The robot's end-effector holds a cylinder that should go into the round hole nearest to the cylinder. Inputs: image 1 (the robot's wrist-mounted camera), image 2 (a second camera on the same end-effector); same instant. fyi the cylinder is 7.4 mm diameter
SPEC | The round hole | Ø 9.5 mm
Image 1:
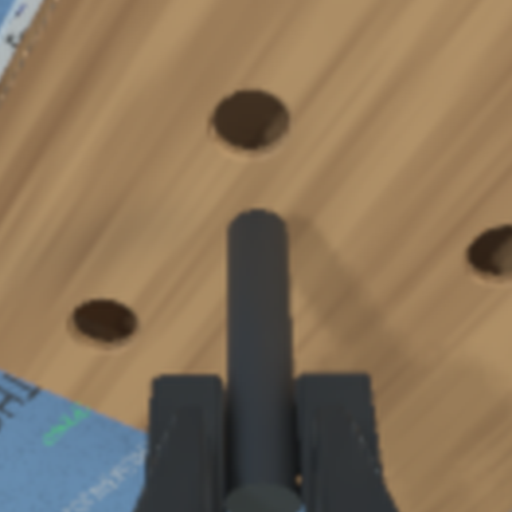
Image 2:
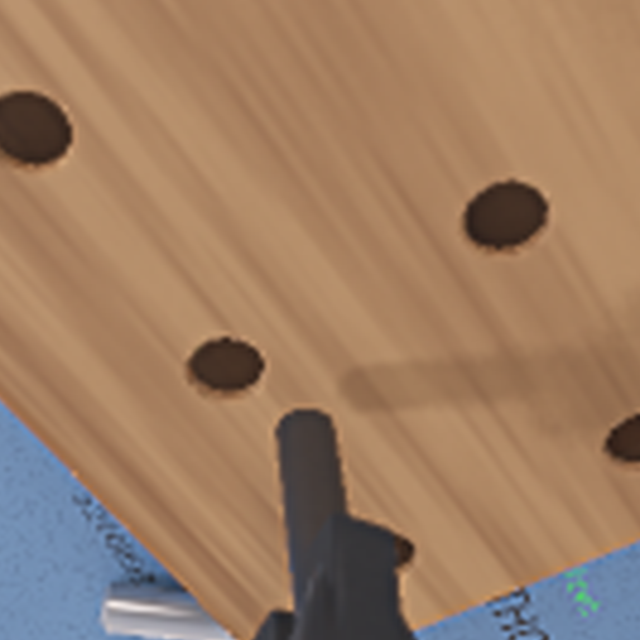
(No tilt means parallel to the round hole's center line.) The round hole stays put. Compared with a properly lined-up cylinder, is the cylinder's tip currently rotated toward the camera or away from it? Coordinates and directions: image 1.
The tip is rotated 6° toward the camera.
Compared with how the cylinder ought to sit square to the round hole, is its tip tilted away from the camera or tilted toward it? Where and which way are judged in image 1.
Toward it
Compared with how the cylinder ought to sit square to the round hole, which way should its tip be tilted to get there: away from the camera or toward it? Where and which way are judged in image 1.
Away from the camera
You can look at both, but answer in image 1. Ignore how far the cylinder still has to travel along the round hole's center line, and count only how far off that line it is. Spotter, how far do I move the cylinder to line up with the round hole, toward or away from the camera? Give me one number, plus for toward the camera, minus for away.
+10.4 mm
